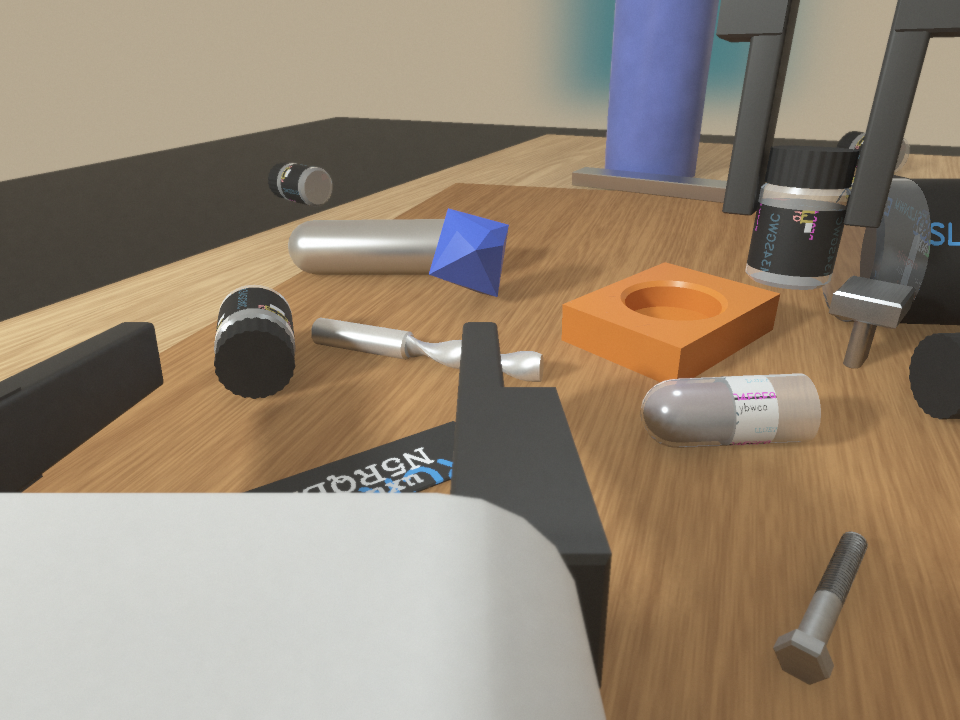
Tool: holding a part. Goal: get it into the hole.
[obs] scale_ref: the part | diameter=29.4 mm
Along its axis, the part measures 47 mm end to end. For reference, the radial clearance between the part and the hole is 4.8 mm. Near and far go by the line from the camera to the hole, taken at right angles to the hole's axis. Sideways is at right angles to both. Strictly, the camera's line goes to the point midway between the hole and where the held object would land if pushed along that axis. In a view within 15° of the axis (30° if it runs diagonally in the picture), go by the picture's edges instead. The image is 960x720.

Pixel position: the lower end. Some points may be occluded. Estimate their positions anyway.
[785, 280]
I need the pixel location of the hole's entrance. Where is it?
[673, 299]
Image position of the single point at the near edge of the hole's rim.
[666, 317]
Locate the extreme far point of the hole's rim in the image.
[678, 282]
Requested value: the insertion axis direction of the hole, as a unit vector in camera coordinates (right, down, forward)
[0.04, 0.88, 0.48]
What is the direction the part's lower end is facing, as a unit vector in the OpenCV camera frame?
[-0.02, 0.92, 0.39]
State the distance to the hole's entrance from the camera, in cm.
27.7 cm
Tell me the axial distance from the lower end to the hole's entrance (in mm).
14
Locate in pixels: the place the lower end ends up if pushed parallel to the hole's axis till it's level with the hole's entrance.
[778, 314]
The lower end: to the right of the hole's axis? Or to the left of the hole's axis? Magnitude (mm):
40 mm right
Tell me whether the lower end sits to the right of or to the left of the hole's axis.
Right
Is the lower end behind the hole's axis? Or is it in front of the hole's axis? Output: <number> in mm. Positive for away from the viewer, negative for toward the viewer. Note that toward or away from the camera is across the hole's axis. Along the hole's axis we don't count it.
-4
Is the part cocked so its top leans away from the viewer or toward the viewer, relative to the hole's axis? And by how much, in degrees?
6° away
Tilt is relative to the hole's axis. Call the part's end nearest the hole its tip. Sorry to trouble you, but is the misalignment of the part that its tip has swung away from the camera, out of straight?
No
